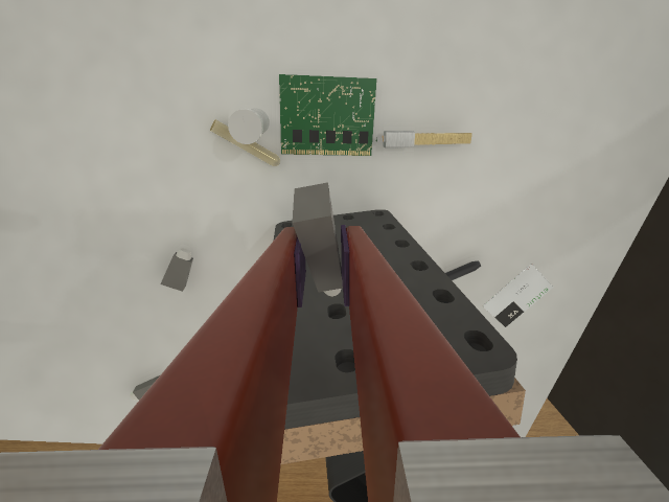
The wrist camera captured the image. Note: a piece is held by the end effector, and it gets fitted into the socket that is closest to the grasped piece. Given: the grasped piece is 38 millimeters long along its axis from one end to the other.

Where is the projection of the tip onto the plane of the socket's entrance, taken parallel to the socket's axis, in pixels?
(340, 354)
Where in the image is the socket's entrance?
(346, 360)
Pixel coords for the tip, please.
(332, 287)
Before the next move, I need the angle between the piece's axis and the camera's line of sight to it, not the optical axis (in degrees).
45.9
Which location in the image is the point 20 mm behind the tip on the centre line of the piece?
(322, 246)
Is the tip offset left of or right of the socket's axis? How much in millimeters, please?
2.4 mm left
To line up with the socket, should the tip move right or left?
Right
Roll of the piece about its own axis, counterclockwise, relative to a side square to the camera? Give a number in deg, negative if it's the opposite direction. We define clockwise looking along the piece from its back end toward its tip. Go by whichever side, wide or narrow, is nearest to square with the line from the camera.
-6.6
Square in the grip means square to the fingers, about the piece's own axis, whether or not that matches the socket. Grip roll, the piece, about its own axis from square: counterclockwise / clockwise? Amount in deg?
2.0° counterclockwise
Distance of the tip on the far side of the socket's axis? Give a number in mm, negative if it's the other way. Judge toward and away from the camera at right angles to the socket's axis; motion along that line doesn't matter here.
4.1
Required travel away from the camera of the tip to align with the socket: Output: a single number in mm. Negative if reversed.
-4.1
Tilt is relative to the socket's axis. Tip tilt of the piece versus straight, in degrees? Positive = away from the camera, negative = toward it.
+15.1°
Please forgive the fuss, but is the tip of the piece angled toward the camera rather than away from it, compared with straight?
No
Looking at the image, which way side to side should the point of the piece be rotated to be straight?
Left
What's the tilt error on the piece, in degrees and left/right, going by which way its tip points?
5.4° right
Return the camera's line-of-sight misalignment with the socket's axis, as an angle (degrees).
49.1
